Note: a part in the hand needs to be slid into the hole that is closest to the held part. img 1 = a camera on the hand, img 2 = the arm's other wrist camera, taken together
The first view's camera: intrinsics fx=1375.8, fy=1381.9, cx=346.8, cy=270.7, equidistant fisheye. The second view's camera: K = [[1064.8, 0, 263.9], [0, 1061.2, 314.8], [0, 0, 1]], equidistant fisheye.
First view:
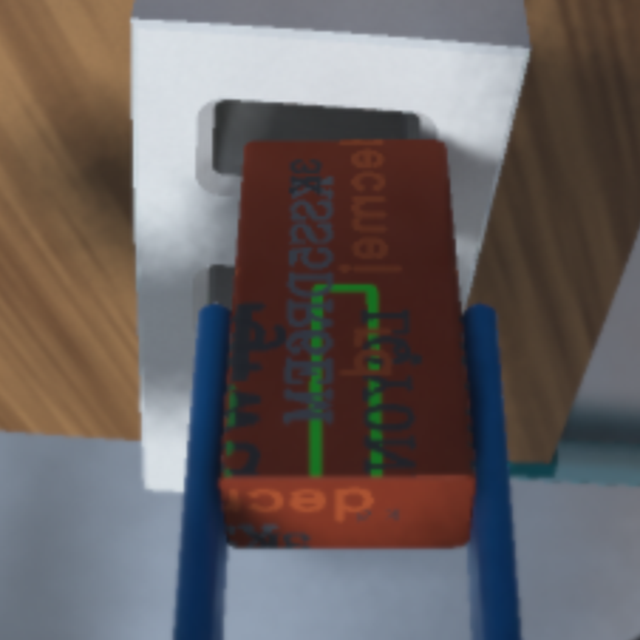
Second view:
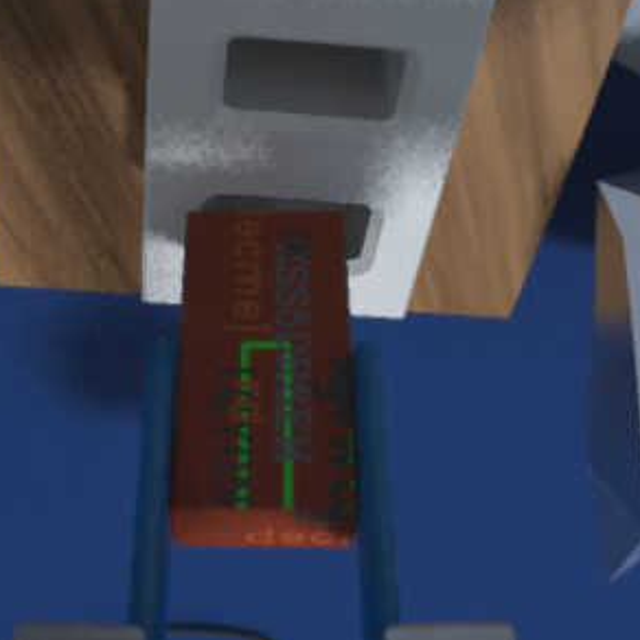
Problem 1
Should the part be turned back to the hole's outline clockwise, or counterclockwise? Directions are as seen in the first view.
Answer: clockwise
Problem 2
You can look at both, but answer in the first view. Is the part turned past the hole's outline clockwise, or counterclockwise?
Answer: counterclockwise
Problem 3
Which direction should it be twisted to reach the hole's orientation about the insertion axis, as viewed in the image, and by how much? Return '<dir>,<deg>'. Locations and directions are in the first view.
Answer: clockwise,5.6
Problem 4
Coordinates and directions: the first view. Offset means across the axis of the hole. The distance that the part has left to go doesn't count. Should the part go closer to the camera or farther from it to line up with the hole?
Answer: Closer
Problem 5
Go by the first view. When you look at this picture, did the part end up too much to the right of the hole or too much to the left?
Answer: right
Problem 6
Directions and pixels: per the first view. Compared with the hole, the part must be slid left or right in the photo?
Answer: Left
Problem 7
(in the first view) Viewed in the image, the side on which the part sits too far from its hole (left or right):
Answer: Right
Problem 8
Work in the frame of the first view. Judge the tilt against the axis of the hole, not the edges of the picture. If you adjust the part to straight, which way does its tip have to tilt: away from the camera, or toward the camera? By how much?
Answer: Toward the camera, 5.0 degrees
